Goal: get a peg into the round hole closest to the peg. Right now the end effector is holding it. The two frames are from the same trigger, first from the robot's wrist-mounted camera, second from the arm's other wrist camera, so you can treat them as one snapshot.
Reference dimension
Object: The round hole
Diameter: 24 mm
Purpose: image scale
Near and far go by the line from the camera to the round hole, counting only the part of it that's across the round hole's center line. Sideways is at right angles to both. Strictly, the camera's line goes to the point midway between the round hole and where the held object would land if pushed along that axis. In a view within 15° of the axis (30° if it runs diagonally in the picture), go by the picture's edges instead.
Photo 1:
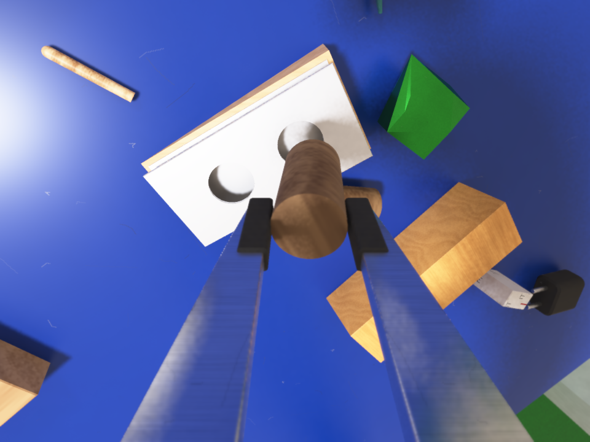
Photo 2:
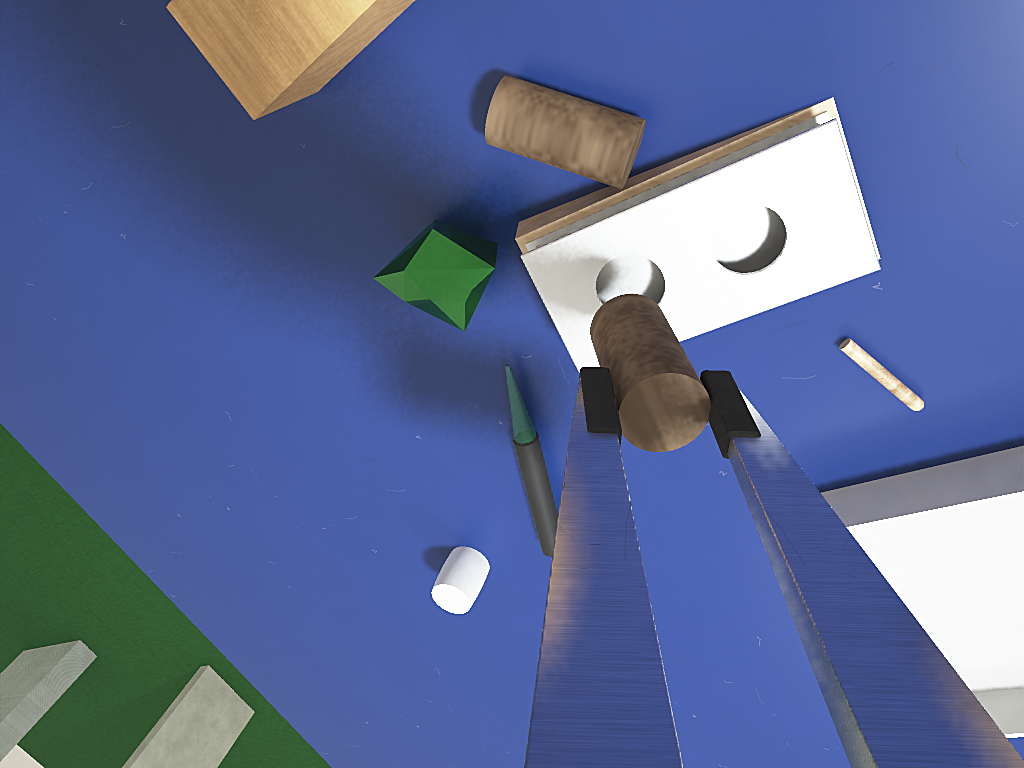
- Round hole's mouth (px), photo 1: (300, 144)
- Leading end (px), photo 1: (312, 166)
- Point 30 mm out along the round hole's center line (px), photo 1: (311, 167)
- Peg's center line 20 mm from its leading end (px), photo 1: (311, 186)
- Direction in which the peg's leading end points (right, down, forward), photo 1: [0.07, -0.52, 0.85]
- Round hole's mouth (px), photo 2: (630, 287)
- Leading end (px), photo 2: (627, 328)
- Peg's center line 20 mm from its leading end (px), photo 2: (640, 358)
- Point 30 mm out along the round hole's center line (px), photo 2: (628, 323)
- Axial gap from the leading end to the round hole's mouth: 31.7 mm
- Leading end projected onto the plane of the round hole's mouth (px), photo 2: (629, 290)
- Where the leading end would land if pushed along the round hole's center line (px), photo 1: (301, 142)
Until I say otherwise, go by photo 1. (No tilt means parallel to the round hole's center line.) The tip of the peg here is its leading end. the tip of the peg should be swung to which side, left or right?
left
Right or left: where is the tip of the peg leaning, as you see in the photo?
right
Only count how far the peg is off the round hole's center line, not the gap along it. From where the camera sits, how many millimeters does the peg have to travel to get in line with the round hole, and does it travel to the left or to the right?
0.7 mm, to the left
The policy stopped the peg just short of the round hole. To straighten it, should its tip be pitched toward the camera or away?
Its tip should be pitched toward the camera.
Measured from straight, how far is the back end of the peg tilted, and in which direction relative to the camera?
5°, toward the camera
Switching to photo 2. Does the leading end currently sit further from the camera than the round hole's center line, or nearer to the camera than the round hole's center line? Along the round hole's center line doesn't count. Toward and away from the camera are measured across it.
Further
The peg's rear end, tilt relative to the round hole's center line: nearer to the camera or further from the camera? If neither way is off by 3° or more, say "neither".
neither
